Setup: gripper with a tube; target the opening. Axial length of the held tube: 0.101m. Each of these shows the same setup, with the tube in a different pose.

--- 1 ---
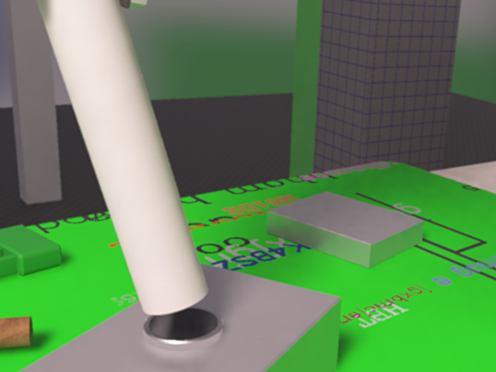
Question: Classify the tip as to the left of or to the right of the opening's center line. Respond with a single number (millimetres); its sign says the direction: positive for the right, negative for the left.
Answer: -2.1
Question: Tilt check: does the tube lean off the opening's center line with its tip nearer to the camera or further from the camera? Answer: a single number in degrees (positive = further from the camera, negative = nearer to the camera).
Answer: -5
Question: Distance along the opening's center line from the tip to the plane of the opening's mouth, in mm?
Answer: 7.6 mm

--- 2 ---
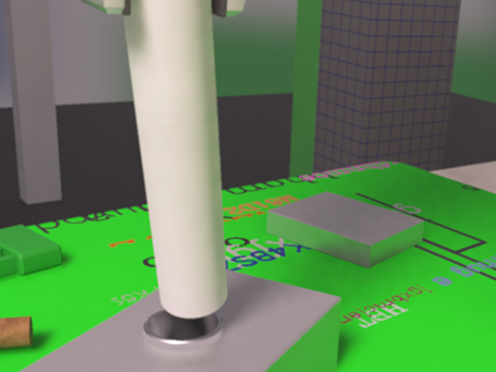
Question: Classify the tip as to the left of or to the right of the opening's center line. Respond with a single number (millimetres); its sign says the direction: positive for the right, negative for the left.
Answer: 2.8
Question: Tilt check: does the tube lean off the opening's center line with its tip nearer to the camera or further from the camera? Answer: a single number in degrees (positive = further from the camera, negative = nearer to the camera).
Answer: 17
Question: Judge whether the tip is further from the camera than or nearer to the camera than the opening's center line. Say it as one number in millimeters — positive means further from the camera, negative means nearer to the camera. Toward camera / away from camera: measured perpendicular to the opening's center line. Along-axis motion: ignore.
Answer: 0.6
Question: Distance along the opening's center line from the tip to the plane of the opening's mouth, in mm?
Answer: 8.4 mm

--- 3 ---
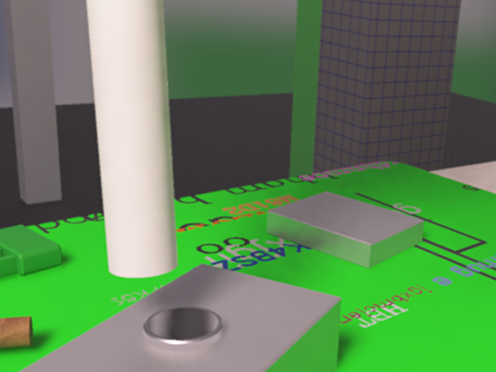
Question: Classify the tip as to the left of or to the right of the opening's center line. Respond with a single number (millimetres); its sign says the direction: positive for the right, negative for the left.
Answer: -10.6
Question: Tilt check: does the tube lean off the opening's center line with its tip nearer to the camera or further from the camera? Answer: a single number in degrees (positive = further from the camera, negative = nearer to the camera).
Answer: -5
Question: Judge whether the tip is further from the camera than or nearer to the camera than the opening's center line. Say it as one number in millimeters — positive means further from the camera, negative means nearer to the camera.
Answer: 5.4
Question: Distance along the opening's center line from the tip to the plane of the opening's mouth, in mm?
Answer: 15.6 mm

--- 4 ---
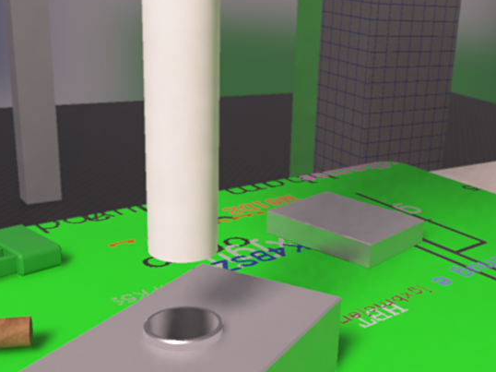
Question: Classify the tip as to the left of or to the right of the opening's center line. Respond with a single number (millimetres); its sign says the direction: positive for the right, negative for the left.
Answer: 0.0
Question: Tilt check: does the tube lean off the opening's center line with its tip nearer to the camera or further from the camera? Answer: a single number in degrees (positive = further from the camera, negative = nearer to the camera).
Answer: 0
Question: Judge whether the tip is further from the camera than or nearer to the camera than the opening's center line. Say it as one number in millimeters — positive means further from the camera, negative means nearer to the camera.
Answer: 0.0
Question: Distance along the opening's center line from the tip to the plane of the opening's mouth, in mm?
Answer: 22.7 mm

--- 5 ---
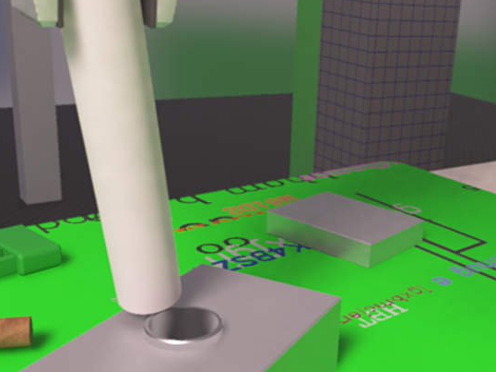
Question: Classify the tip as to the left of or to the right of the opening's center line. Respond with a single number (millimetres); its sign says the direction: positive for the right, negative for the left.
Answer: -9.4
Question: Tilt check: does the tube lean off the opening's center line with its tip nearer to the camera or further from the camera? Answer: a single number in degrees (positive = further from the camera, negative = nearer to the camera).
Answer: 13
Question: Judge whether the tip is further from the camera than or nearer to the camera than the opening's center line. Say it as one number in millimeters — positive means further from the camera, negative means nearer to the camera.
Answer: 15.0
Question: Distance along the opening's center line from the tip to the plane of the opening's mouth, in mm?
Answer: 2.5 mm

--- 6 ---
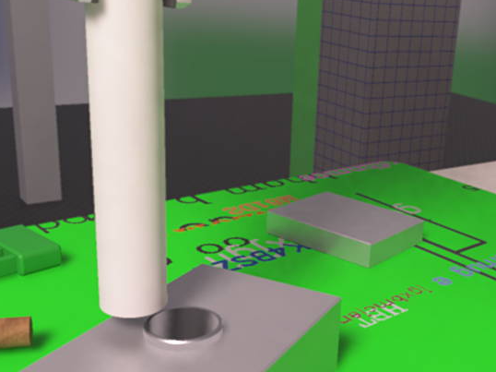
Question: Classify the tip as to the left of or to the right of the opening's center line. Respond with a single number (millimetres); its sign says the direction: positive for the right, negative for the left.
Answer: -13.6
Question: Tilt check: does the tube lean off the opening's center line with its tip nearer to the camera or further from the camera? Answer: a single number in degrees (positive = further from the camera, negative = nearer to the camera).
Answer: 0
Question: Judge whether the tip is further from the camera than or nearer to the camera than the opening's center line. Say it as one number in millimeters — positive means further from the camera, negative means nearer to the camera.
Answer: 8.2
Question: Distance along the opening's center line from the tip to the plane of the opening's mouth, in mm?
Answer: 3.2 mm

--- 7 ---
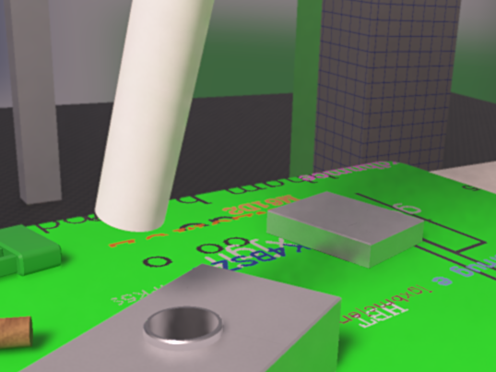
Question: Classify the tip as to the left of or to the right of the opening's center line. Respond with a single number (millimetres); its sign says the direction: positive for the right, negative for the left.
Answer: -13.8
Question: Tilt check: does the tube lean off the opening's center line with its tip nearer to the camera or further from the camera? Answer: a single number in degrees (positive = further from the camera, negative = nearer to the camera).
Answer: 10
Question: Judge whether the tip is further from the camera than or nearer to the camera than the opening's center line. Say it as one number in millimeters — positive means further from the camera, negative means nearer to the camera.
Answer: 10.0
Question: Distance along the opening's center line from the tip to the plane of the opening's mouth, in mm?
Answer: 29.7 mm

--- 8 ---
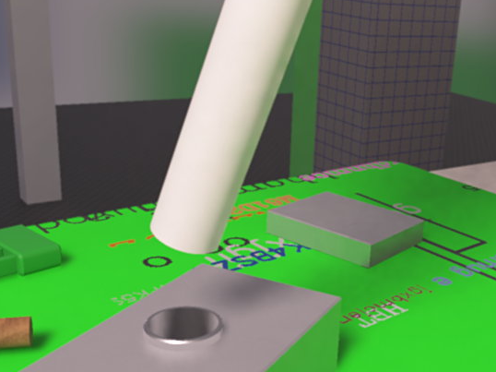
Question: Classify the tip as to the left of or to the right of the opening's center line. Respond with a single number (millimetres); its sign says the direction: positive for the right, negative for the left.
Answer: 0.5
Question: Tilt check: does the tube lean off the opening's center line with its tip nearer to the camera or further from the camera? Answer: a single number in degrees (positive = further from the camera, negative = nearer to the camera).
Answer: 9
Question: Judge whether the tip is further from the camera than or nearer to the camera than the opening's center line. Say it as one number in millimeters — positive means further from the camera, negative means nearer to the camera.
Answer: -4.8
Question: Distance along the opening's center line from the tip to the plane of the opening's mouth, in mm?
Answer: 29.0 mm
